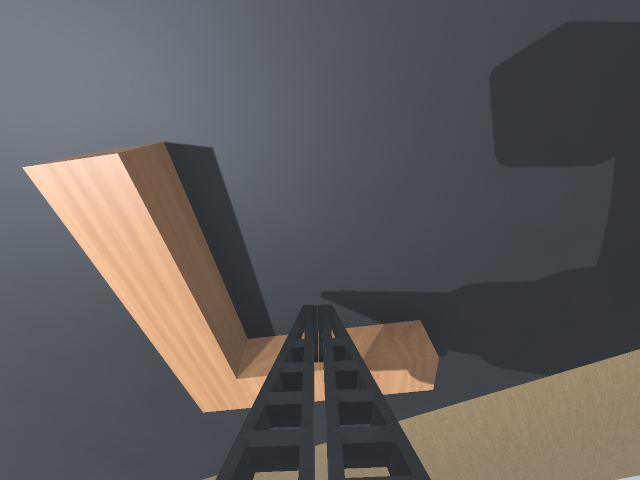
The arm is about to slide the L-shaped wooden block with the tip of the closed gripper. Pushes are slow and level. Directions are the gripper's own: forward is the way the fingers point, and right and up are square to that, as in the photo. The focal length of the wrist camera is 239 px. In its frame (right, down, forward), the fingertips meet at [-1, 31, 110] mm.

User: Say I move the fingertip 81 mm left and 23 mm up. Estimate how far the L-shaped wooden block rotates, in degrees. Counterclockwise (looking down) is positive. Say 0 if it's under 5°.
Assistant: 20
